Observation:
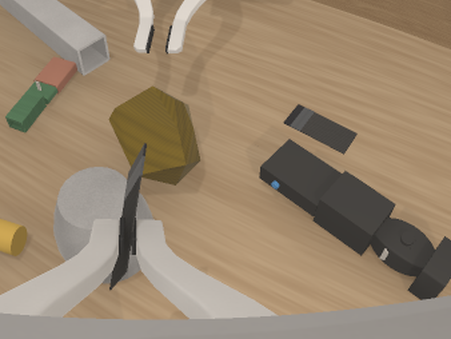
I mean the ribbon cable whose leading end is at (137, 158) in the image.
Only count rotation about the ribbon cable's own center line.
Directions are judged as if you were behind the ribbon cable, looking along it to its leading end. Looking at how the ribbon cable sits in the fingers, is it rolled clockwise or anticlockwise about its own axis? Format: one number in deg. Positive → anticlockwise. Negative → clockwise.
-15.1
